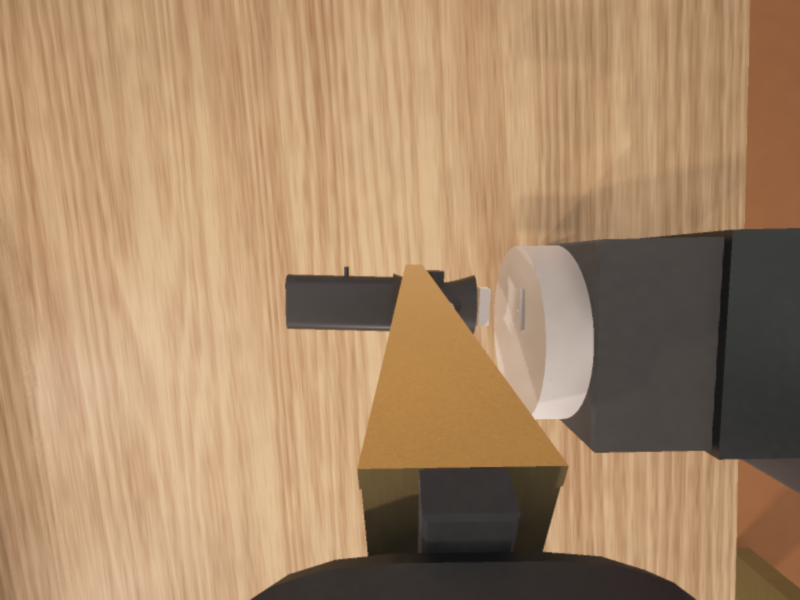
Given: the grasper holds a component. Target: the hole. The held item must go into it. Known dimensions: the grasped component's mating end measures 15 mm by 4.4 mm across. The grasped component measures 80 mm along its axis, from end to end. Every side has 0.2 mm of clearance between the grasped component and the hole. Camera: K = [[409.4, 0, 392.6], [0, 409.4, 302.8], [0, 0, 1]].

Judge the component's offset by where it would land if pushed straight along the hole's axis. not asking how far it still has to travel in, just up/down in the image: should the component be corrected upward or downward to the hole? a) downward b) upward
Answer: a

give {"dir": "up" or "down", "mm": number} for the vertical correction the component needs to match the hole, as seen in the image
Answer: {"dir": "down", "mm": 2}

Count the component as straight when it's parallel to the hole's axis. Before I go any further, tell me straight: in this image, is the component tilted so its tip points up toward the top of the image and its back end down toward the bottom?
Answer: No

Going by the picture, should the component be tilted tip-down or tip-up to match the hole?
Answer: tip-up

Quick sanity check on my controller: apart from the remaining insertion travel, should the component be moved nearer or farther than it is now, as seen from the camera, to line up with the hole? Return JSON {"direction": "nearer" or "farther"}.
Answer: {"direction": "nearer"}
